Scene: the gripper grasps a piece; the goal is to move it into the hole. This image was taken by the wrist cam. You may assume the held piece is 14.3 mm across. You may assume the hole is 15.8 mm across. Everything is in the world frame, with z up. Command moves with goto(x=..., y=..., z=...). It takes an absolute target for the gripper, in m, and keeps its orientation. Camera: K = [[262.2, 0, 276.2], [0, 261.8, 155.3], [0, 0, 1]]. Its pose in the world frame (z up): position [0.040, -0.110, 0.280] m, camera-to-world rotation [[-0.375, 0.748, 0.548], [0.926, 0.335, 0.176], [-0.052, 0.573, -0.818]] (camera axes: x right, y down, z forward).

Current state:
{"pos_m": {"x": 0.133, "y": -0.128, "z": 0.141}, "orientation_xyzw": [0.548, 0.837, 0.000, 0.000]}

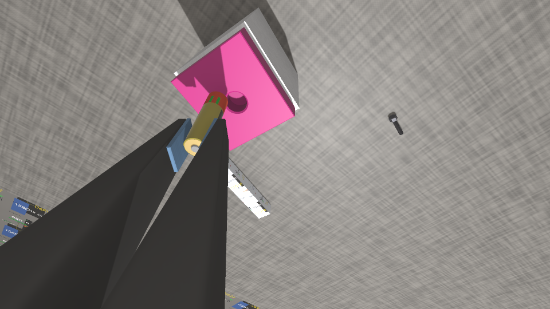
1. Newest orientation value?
[0.548, 0.837, 0.000, 0.000]
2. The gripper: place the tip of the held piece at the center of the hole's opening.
goto(x=0.134, y=-0.116, z=0.132)
